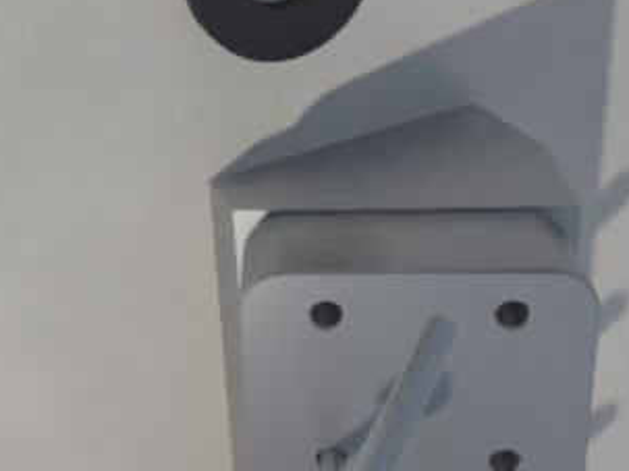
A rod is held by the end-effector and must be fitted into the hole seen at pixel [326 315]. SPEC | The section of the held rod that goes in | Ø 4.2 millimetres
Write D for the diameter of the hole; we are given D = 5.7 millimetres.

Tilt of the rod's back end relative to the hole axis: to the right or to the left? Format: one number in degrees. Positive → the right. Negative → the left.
-28
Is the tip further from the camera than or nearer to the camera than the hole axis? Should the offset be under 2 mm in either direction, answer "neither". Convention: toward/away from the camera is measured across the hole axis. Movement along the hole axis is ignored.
Nearer
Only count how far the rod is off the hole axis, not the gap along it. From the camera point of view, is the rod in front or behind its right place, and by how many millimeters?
In front, 24.1 mm
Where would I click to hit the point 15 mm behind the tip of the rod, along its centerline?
[402, 410]
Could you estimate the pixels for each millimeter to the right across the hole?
5.6
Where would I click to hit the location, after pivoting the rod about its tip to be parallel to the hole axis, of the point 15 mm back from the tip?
[466, 420]
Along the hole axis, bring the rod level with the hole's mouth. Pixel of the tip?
[410, 190]
